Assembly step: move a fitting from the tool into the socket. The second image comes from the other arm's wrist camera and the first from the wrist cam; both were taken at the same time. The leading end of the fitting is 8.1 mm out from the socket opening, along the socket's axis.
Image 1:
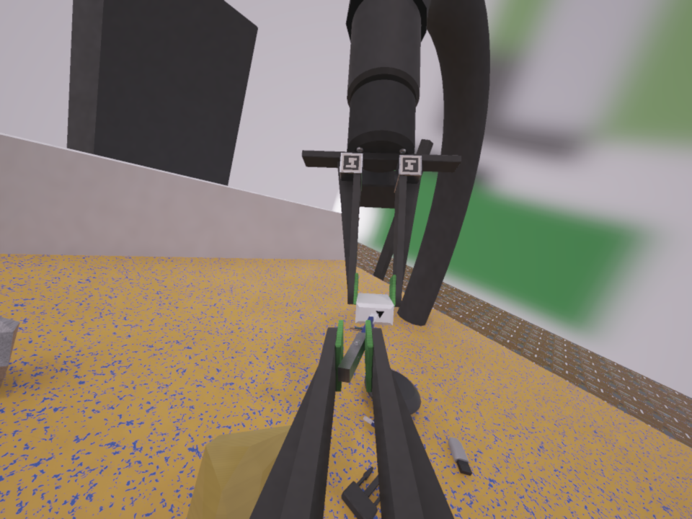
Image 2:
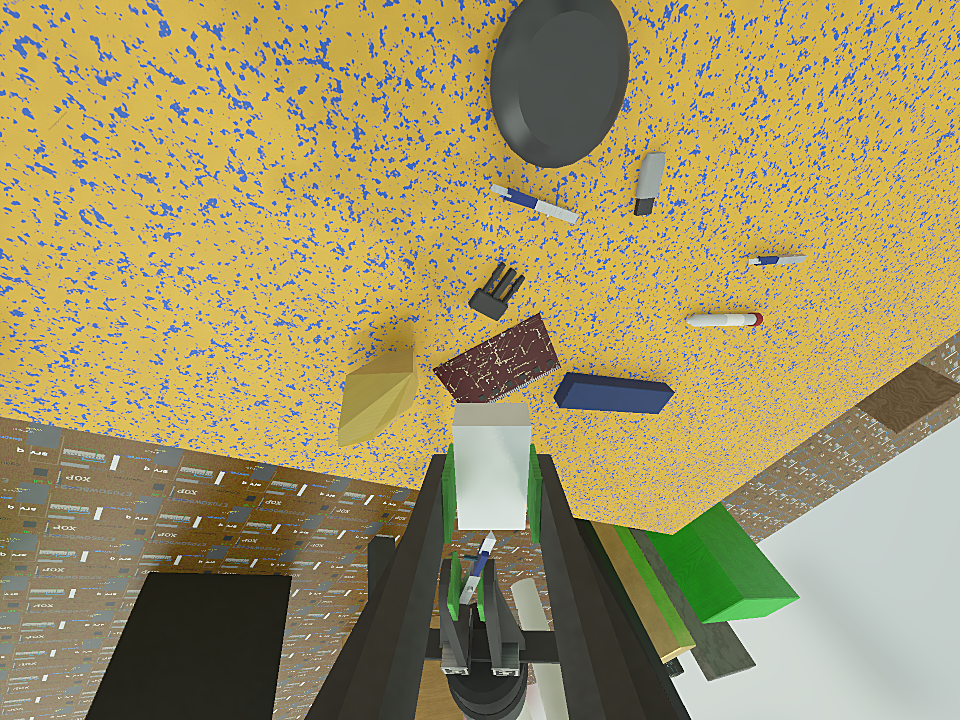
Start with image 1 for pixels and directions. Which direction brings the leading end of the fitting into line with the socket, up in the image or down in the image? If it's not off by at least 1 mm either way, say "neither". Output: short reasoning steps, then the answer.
Tip at (374,315), socket at (380,313)
Gap along the axis ≈ 8.1 mm
Pushed straight in, it lands at (374,312)
Its miss has a component of 0.8 px up in the image
Scale that way ≈ 1.5 px/mm
Offset = 0.8 / 1.5 = 0.5 mm
Answer: neither

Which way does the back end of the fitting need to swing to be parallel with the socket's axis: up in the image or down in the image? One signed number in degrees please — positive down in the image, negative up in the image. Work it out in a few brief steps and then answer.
Tip at (374,315)
50 mm back along its center line: (352,358)
If it were straight, that would be at (379,341)
The difference has a component of 19.3 px down in the image
At about 2.22 px/mm, that's 19.3 / 2.22 = 8.7 mm
Its back end leans asin(8.7 / 50) = 10° that way, so its tip points up in the image
Answer: -10

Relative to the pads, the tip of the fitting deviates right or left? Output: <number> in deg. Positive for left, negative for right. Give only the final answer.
-16

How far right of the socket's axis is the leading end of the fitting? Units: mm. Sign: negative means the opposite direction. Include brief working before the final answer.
Tip at (374,315), socket at (380,313)
Gap along the axis ≈ 8.1 mm
Pushed straight in, it lands at (374,312)
Its miss has a component of 5.7 px left
Scale that way ≈ 1.52 px/mm
Offset = 5.7 / 1.52 = 3.8 mm
Answer: -3.8
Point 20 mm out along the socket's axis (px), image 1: (381,321)
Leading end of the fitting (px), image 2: (491,536)
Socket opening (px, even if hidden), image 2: (500,521)
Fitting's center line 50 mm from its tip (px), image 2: (467,586)
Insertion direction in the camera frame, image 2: [0.00, -0.89, -0.45]
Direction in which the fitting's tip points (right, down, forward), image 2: [0.23, -0.77, -0.59]
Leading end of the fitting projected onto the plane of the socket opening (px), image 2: (491,522)
